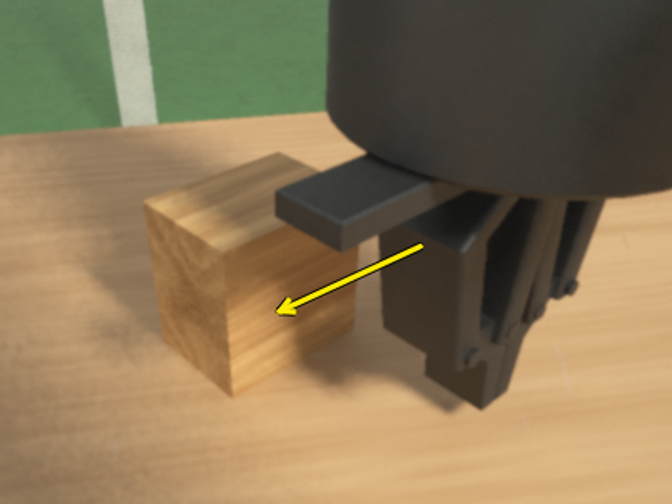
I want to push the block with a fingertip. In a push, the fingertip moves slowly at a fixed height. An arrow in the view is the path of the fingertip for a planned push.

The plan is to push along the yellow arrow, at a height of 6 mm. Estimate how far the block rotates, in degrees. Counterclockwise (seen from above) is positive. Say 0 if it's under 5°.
0
